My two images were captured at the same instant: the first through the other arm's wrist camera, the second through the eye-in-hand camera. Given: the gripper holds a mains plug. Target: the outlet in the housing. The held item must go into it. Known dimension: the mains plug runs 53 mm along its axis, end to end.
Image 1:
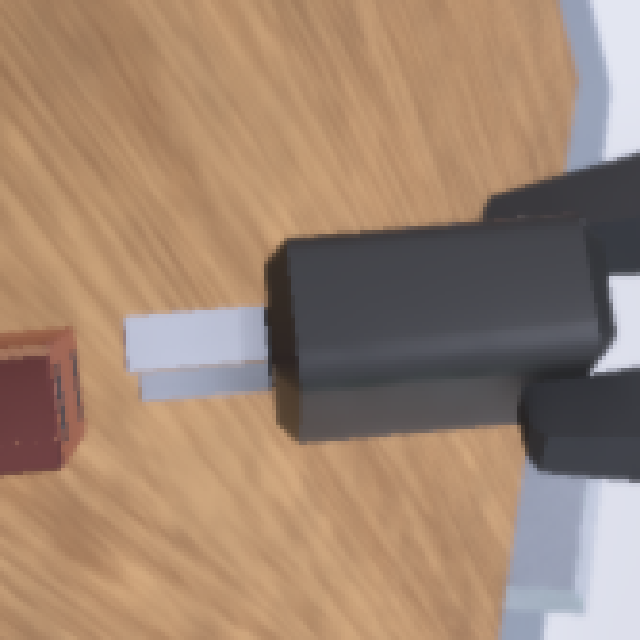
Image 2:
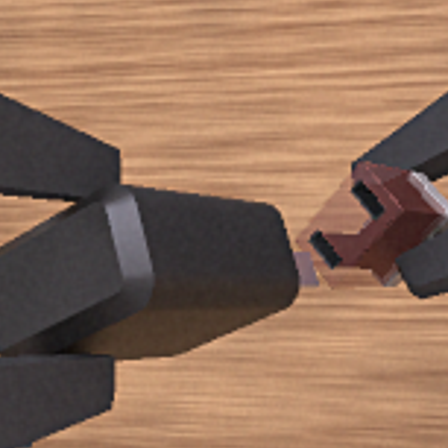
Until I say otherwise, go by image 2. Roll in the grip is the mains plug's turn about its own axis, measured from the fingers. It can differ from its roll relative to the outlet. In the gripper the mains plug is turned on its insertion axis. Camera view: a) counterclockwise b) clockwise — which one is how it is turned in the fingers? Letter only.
a
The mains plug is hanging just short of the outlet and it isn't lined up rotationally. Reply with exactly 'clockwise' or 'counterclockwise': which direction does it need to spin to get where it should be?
counterclockwise
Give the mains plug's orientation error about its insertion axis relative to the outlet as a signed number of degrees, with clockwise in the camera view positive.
23°
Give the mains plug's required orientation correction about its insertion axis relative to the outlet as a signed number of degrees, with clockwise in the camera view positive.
-23°
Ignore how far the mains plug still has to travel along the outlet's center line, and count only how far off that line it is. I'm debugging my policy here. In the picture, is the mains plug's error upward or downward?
Downward
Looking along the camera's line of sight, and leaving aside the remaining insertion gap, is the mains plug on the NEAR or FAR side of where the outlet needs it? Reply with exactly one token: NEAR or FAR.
FAR
